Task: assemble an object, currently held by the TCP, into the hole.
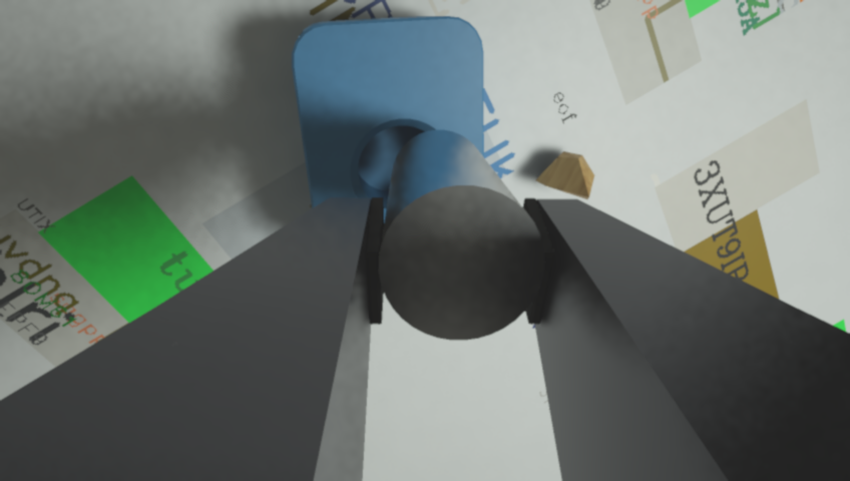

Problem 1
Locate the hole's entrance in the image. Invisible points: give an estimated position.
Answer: (403, 171)
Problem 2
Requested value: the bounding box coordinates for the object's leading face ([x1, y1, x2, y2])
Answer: [391, 129, 485, 222]
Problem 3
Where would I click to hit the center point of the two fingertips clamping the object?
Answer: (451, 231)
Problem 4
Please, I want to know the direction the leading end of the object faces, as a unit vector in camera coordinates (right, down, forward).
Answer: [-0.03, -0.32, 0.95]
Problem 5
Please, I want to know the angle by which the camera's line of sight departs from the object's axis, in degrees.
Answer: 12
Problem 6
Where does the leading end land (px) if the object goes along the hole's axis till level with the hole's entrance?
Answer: (430, 166)
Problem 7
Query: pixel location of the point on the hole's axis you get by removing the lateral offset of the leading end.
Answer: (410, 183)
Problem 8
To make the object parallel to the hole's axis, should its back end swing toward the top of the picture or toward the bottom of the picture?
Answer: Down
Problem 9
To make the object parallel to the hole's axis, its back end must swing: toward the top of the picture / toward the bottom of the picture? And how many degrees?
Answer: 4 degrees down
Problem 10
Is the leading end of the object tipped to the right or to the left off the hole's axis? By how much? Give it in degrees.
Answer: 10 degrees right
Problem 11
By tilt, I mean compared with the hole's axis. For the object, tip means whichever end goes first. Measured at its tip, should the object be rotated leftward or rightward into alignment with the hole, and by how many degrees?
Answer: Leftward, 10°
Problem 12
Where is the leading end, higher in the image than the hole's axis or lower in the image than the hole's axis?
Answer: Higher
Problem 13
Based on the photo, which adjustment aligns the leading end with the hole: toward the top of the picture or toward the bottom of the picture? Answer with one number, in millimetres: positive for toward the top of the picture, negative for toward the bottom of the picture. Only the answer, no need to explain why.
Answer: -1.0
